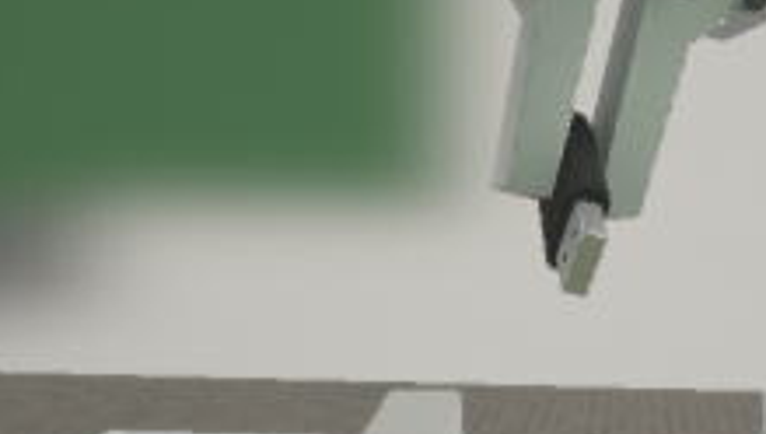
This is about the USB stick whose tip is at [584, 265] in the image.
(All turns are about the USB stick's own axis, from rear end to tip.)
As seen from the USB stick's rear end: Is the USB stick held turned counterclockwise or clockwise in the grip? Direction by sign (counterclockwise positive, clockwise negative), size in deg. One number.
0
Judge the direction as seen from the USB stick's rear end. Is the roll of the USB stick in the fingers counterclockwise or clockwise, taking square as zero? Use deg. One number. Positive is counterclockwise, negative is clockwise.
0
